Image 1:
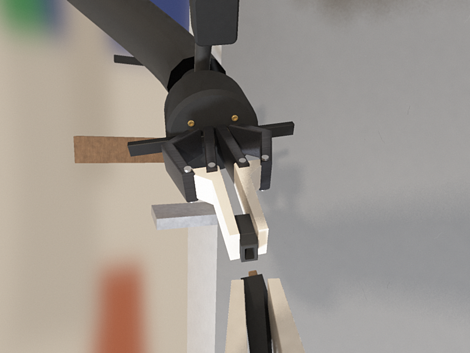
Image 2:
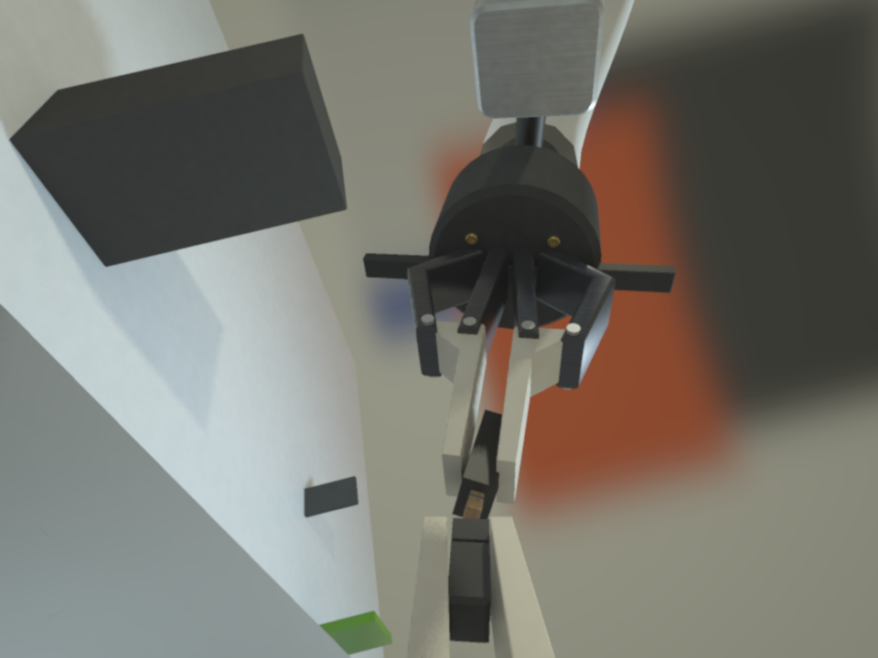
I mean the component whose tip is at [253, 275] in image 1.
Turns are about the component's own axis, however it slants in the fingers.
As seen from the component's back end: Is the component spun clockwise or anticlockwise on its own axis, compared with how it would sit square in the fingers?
Anticlockwise

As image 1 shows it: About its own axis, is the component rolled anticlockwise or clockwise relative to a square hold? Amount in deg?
13.0 degrees anticlockwise
